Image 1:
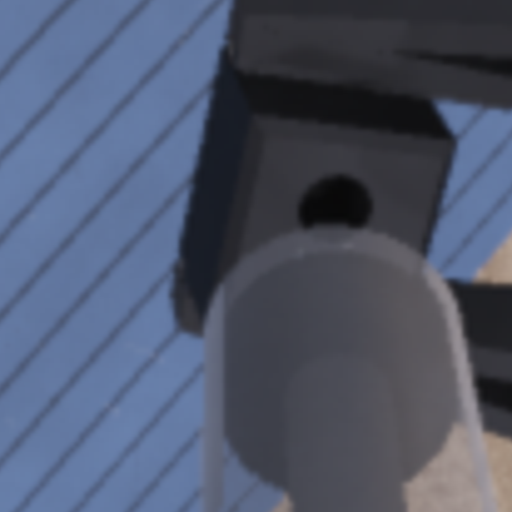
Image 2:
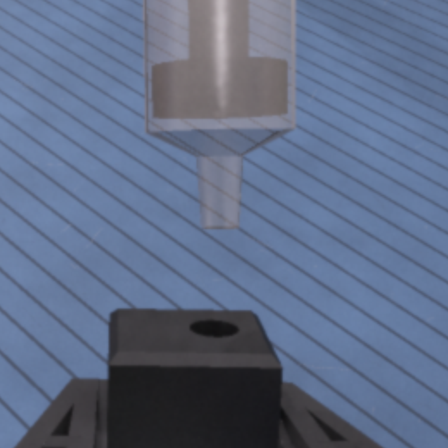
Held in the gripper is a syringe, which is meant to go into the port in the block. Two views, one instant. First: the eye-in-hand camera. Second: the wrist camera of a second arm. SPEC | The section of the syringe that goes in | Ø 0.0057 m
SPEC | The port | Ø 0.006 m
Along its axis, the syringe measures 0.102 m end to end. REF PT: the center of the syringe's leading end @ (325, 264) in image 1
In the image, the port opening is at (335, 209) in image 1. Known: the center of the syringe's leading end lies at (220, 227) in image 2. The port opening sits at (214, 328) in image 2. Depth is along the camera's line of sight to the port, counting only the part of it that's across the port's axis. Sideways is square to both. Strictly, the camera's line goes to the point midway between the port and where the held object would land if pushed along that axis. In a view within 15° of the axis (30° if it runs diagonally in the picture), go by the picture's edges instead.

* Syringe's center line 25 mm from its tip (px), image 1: (342, 445)
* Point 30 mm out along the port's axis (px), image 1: (427, 403)
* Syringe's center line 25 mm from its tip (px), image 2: (218, 18)
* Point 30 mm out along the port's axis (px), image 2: (224, 76)
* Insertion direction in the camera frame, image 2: [0.00, 0.97, 0.23]
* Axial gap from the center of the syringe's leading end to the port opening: 11.7 mm
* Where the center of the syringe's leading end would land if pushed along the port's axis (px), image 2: (216, 318)
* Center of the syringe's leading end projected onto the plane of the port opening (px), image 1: (295, 196)
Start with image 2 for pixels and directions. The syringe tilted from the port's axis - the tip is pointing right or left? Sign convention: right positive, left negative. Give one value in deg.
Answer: 3
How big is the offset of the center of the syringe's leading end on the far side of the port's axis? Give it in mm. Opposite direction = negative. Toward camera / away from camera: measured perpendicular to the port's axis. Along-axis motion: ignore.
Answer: 3.5
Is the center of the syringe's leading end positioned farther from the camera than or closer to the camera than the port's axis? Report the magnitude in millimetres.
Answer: Farther, 3.5 mm
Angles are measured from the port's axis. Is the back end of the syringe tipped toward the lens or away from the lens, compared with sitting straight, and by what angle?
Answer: Away from the lens, 9°
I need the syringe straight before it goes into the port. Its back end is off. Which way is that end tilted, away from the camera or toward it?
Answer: Away from the camera.
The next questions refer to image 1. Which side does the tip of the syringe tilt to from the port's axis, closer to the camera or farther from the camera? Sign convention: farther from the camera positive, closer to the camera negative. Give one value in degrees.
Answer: 4
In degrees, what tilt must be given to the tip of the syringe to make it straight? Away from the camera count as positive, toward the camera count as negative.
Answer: -4°
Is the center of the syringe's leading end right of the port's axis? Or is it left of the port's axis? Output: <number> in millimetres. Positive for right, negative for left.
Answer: -2.5
